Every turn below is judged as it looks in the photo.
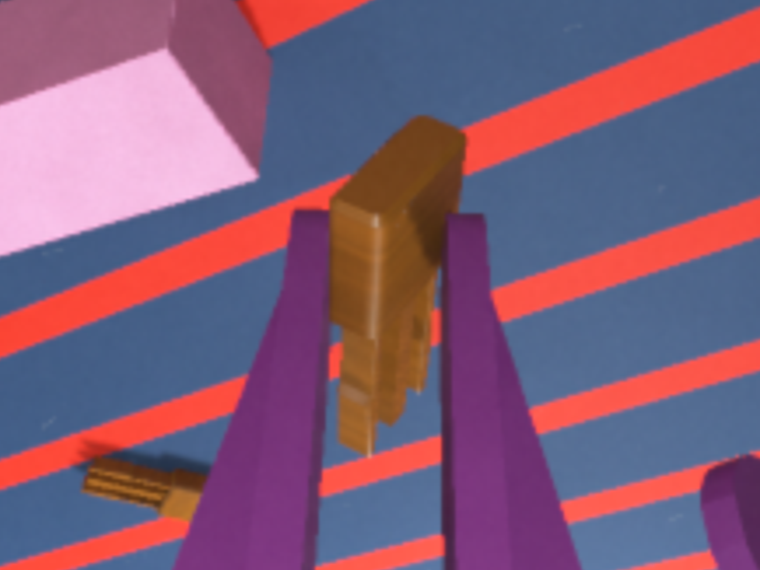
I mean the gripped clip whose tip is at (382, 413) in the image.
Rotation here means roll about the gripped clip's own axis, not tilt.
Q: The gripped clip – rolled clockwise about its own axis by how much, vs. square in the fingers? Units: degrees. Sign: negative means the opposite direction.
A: +30

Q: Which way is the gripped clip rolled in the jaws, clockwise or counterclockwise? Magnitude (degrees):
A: 30 degrees clockwise
